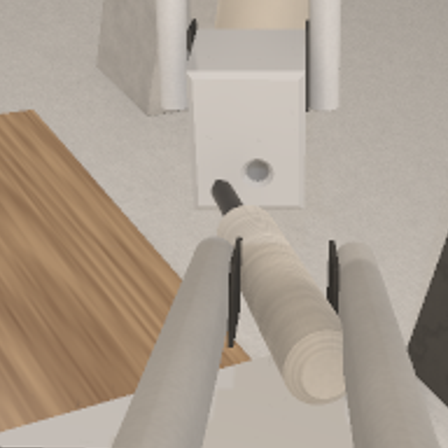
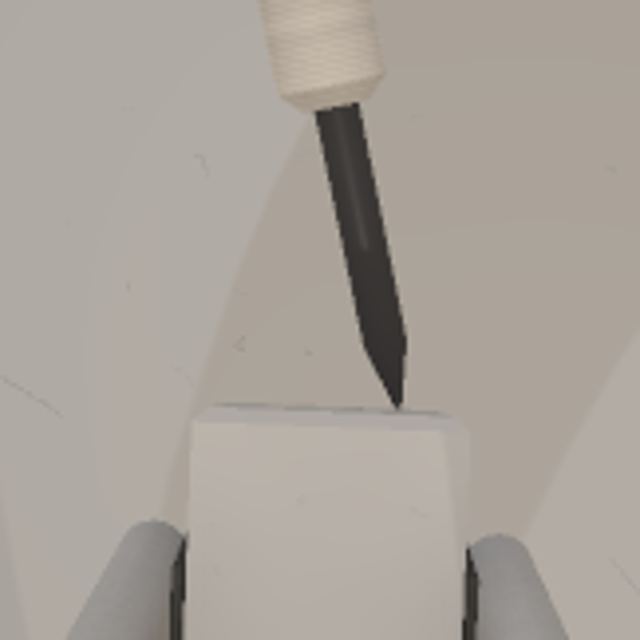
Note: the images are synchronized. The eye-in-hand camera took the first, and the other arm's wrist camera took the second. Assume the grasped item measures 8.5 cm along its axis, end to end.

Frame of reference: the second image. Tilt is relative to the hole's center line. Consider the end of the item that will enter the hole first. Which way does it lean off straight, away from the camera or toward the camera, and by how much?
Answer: Away from the camera, 12°
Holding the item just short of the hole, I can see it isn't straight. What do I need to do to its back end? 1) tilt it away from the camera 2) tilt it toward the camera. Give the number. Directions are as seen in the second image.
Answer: 1
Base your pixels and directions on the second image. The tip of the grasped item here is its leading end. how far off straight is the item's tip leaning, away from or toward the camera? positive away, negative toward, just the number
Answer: +12°
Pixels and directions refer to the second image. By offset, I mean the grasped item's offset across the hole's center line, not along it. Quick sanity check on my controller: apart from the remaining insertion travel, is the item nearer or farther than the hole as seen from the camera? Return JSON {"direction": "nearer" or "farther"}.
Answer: {"direction": "farther"}
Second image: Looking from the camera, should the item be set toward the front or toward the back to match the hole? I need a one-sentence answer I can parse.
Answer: It should be set toward the front.
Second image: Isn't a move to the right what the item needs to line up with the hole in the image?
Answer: No
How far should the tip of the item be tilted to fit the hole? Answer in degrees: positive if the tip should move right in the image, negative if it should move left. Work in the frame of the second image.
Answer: -14°
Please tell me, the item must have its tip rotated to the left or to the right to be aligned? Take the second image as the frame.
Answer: To the left.
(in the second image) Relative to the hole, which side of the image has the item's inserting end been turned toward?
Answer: Right
